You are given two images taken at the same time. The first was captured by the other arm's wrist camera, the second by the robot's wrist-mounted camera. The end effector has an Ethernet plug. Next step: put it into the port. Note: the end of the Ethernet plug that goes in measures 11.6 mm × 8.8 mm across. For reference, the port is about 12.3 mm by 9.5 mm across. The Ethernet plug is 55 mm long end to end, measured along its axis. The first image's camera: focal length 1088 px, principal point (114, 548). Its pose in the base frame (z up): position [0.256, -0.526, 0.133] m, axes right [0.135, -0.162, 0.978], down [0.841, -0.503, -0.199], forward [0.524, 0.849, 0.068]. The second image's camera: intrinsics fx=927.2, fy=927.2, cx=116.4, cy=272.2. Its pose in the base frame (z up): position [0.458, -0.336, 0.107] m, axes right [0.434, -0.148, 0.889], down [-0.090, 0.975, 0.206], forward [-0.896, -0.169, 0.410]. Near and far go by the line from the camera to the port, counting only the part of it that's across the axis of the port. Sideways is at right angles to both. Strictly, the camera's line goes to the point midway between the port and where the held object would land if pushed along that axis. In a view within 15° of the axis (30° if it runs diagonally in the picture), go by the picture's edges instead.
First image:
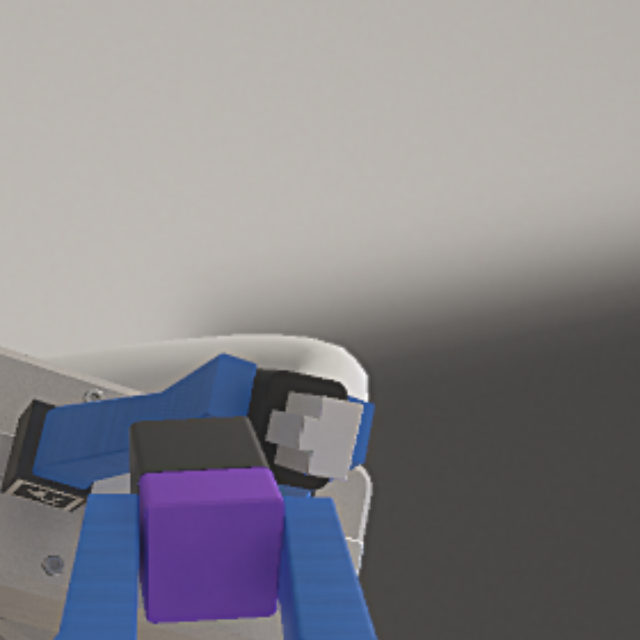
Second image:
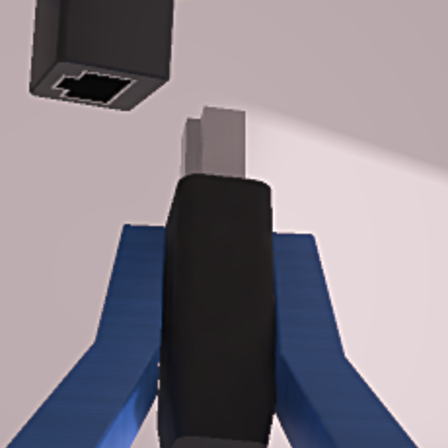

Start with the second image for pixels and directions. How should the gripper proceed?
Swing the Ethernet plug's back end 21.4° farther from the camera, pivoting on its tip. Roll it 14.9° clockwise, as seen from its back end. Move the Ethernet plug 19.4 mm left and 10.9 mm closer to the camera. Then slide it straight in.

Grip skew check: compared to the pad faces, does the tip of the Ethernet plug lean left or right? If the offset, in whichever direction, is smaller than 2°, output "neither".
neither

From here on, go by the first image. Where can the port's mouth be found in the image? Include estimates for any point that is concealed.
(188, 473)

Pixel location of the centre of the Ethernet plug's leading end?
(335, 439)

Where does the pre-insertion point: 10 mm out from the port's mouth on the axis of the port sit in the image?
(180, 444)

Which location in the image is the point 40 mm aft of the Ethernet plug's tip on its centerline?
(253, 420)

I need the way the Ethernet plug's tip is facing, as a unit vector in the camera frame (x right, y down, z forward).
[0.18, 0.18, -0.97]

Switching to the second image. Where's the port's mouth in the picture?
(96, 88)

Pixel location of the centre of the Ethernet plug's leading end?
(217, 129)

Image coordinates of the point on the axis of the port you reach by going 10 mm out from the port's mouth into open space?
(92, 152)

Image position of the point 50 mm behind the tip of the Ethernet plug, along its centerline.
(213, 420)

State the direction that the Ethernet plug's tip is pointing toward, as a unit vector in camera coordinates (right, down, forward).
[0.06, -0.87, 0.48]

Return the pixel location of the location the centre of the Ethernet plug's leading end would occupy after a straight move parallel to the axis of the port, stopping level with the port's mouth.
(218, 116)

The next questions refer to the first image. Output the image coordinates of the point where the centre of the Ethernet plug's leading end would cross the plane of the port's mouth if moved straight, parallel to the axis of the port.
(339, 446)
